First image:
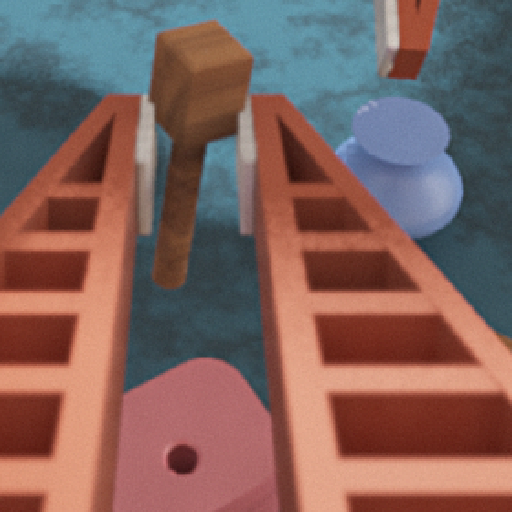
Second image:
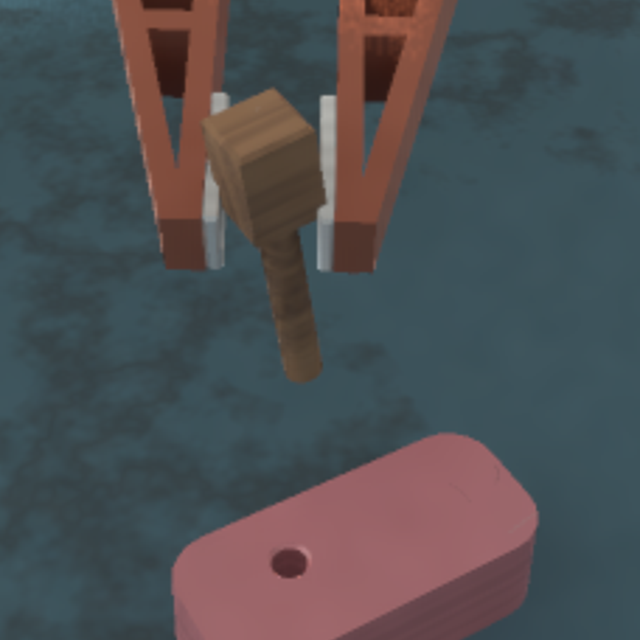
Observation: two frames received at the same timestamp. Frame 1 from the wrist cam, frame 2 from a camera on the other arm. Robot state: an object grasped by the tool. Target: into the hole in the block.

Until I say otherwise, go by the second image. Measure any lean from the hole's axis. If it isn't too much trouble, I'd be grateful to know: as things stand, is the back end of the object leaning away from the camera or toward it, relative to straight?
Toward
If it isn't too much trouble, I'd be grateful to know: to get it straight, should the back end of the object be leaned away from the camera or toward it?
Away
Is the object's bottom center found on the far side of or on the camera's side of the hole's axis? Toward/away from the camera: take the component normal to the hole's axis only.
Camera's side
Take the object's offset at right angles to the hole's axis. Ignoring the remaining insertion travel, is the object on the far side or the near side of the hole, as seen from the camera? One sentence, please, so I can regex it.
It is on the near side.
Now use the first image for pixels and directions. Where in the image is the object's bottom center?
[168, 276]
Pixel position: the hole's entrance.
[182, 457]
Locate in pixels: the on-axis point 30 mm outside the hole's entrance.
[181, 311]
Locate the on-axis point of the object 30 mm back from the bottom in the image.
[200, 76]
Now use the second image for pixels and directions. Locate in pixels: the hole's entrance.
[289, 560]
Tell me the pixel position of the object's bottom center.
[303, 368]
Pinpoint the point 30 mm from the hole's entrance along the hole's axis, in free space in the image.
[289, 383]
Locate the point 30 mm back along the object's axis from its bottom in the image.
[263, 160]
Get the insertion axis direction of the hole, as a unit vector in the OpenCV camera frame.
[-0.06, 0.81, 0.59]
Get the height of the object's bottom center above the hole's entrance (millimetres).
34.2 mm
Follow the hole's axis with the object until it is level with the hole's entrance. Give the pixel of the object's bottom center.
[301, 572]
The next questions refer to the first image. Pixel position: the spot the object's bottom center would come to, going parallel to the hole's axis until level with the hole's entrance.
[171, 444]
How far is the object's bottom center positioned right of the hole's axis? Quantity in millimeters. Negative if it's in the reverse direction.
-1.5
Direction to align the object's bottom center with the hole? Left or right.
Right
